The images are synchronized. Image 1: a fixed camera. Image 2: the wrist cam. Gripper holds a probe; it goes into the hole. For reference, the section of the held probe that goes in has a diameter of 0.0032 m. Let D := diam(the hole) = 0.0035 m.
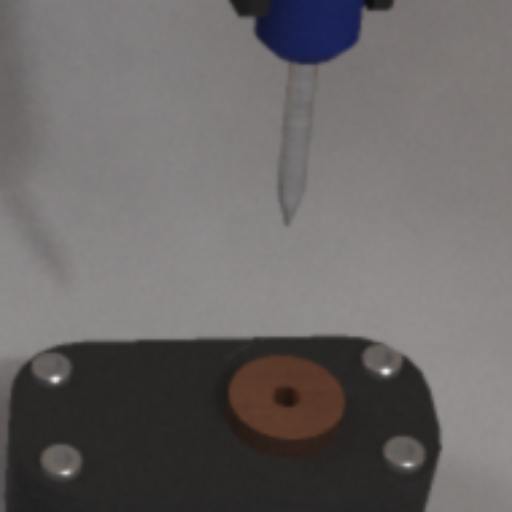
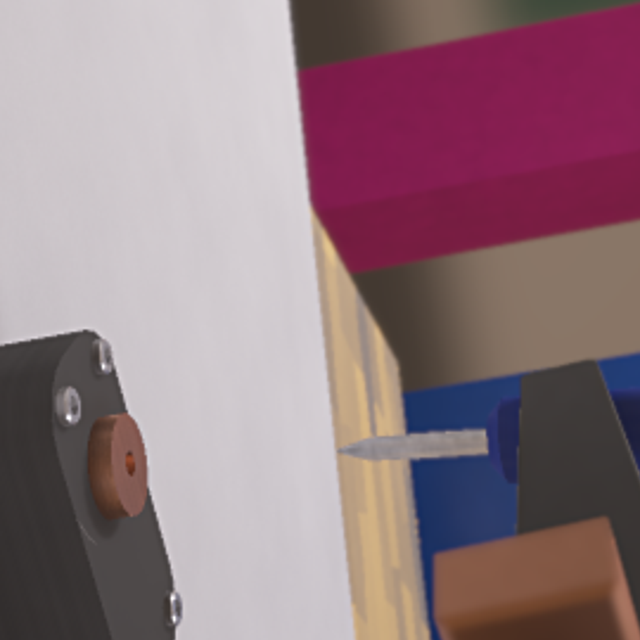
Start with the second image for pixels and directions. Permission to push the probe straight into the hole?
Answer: No. Tilt the probe's tail end 5° up in the image and 9° farther from the camera, pivoting on its leading end. Move the probe 0.30 cm up in the image and 0.22 cm closer to the camera. Then push it straight in.
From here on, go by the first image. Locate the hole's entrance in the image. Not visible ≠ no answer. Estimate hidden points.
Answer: [286, 396]
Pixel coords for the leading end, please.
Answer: [287, 225]
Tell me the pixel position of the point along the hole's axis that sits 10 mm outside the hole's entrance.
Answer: [297, 339]
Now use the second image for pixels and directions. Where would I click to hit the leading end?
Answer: [336, 451]
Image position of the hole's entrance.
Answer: [130, 463]
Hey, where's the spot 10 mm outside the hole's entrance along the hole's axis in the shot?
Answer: [198, 452]
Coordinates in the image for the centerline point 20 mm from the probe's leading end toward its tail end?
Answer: [475, 442]
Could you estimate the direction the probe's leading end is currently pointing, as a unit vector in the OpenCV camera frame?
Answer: [-0.95, 0.14, 0.26]
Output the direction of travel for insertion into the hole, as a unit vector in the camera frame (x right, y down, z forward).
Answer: [-0.98, 0.19, 0.09]
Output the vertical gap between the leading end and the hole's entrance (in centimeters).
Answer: 2.91
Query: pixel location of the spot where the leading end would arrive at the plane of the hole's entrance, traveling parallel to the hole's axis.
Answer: [137, 485]
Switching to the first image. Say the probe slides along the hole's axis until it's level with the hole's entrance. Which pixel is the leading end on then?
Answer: [257, 400]
